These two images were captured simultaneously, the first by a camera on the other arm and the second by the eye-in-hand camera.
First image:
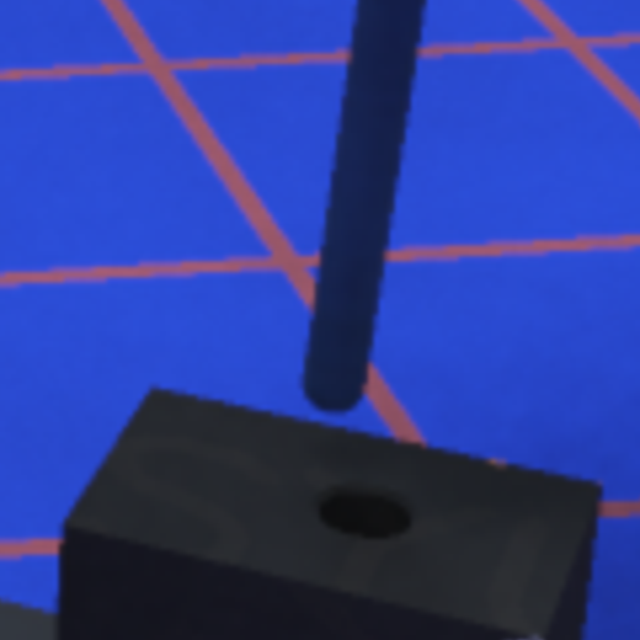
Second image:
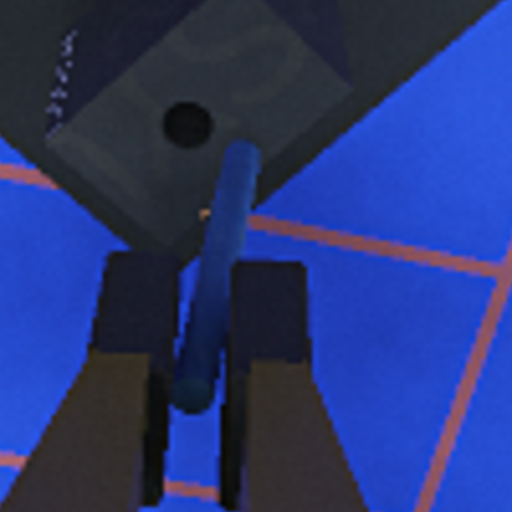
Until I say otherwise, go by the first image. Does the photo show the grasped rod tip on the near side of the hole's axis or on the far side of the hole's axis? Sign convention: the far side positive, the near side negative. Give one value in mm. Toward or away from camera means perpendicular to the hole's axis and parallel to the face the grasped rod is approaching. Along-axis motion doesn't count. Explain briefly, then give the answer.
The first image: tip at (330,408), hole at (365,510)
The second image: tip at (243,150), hole at (187,127)
Let g be the gap along the axis, d the offset away from the first image's camera, and s the offset to the right in the first image
s ≈ -2.8 mm
In the first image it looks 6.3 mm out along the axis: 0.86 g + 0.51 d = 6.3
In the second image it looks 6.4 mm across the axis (right is positive): 0.83 d - 0.55 s = 6.4
Solving: g = 3.9 mm, d = 5.9 mm
Answer: 5.9

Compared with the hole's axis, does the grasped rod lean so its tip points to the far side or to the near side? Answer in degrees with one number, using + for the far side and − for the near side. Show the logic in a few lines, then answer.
Tip at (330,408)
20 mm back along its center line: (369,149)
If it were straight, that would be at (354,133)
The difference has a component of 13.4 px to the near side
At about 6.64 px/mm, that's 13.4 / 6.64 = 2.0 mm
Its rear end leans asin(2.0 / 20) = 6° that way, so its tip points to the far side
Answer: 6

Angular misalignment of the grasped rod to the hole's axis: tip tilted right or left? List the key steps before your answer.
Tip at (330,408)
20 mm back along its center line: (369,149)
If it were straight, that would be at (354,133)
The difference has a component of 16.0 px right
At about 16.46 px/mm, that's 16.0 / 16.46 = 1.0 mm
Its rear end leans asin(1.0 / 20) = 3° that way, so its tip points left
Answer: left

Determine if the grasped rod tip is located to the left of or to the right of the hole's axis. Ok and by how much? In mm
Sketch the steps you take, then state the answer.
Tip at (330,408), hole at (365,510)
Gap along the axis ≈ 3.9 mm
Pushed straight in, it lands at (325,459)
Its miss has a component of 44.4 px left
Scale that way ≈ 15.92 px/mm
Offset = 44.4 / 15.92 = 2.8 mm
Answer: 2.8 mm left

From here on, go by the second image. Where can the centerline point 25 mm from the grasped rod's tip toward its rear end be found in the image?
(221,257)

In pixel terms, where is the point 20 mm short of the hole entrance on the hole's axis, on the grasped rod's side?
(185,211)

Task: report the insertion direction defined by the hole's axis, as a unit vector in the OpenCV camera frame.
[-0.13, -0.43, 0.89]

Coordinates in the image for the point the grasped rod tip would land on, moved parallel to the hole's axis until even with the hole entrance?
(242,135)

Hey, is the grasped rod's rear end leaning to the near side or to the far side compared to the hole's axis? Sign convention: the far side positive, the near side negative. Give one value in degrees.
-1
